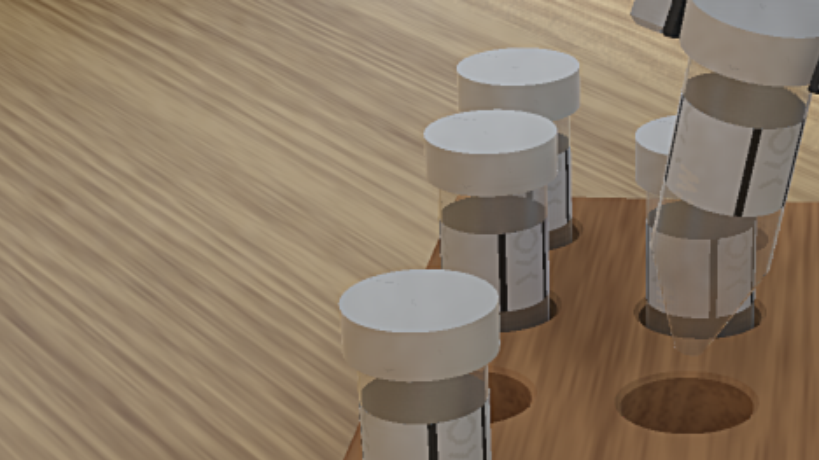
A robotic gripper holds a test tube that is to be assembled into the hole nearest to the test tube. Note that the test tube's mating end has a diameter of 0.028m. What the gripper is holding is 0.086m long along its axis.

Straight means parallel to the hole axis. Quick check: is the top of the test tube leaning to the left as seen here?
No.

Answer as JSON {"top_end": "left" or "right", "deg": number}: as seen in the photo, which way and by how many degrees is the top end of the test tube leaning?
{"top_end": "right", "deg": 10.5}

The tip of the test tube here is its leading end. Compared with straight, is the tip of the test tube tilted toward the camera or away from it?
The tip is tilted 5.4° away from the camera.
